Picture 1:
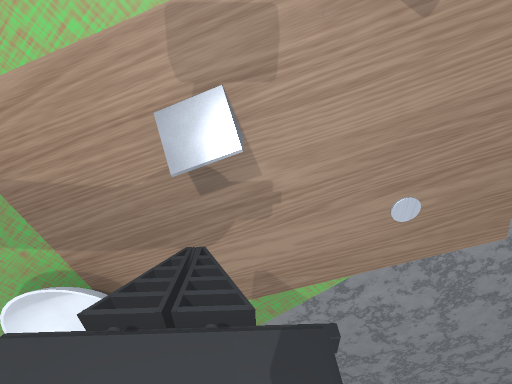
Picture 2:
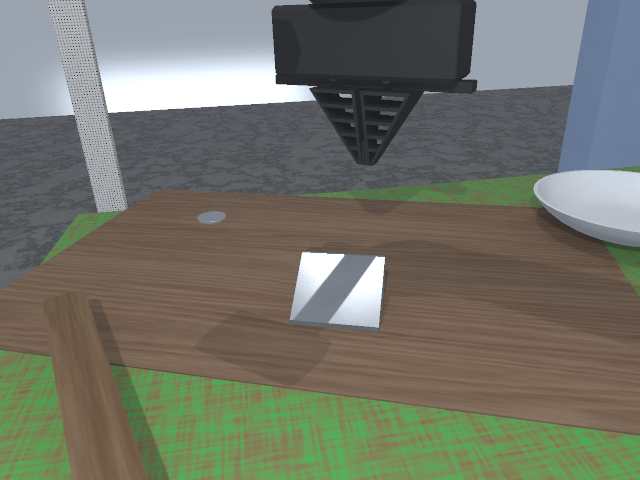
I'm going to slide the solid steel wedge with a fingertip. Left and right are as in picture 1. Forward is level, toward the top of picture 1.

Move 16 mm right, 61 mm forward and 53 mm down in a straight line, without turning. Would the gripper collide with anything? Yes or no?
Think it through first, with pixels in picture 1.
Path of the gripper's tip: (196, 251) to (227, 118)
Height above the table: 79 mm to 27 mm
Nothing is in the way.
Answer: No
